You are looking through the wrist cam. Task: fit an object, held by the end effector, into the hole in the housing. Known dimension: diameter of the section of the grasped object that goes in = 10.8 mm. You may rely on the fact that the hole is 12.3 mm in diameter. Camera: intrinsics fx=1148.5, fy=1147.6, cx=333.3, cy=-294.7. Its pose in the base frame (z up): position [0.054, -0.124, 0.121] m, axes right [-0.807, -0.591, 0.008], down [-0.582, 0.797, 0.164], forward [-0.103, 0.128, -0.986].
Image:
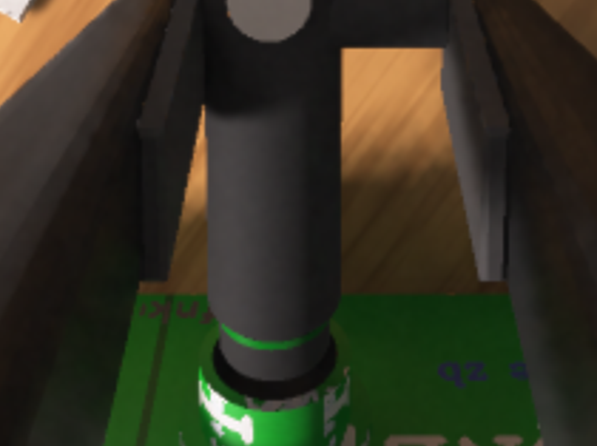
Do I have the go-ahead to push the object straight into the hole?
Yes. It's lined up and straight, so slide it straight in.
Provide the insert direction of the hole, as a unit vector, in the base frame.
[-0.59, 0.81, 0.00]
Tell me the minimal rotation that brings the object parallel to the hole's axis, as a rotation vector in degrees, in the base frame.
[0, 0, 0]
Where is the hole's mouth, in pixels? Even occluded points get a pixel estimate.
(275, 353)
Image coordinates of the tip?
(275, 342)
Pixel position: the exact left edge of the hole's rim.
(212, 355)
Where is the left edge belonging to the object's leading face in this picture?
(222, 343)
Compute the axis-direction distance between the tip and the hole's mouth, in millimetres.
1.2
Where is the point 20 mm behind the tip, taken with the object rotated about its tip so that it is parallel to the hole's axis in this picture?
(273, 153)
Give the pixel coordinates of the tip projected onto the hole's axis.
(275, 342)
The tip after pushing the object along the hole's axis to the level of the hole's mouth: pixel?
(275, 353)
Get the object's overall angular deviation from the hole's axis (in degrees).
0
